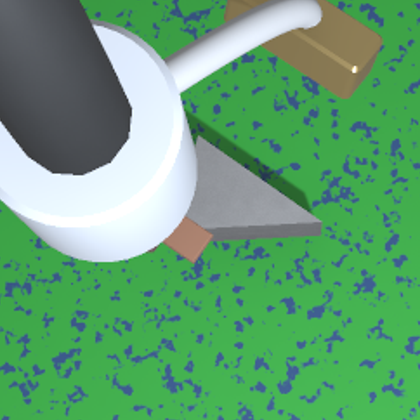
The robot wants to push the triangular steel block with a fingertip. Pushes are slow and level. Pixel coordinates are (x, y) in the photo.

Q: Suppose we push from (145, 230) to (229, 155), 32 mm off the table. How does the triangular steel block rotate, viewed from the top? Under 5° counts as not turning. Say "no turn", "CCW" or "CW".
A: CW
